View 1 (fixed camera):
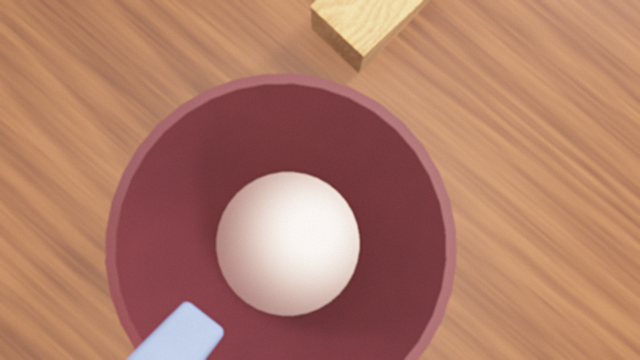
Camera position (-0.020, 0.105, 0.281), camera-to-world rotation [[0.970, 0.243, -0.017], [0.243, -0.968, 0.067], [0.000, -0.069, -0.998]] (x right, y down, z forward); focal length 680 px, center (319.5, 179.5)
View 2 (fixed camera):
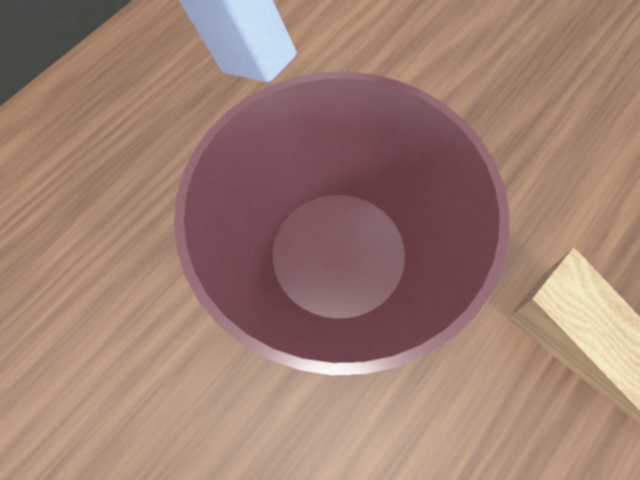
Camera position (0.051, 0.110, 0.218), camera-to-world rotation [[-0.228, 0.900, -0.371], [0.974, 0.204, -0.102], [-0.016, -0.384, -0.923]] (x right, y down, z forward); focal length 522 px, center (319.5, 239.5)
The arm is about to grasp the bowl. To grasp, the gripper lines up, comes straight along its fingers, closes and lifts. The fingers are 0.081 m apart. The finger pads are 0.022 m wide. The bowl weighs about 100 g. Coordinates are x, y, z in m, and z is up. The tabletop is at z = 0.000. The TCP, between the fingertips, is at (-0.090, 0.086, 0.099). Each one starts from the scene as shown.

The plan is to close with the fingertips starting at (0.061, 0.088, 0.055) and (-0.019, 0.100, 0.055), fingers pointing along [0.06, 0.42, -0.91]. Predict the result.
It slips out of the fingers as they lift.

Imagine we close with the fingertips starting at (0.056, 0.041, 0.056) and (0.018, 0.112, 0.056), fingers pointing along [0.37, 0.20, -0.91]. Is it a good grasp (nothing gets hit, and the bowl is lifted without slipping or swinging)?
No
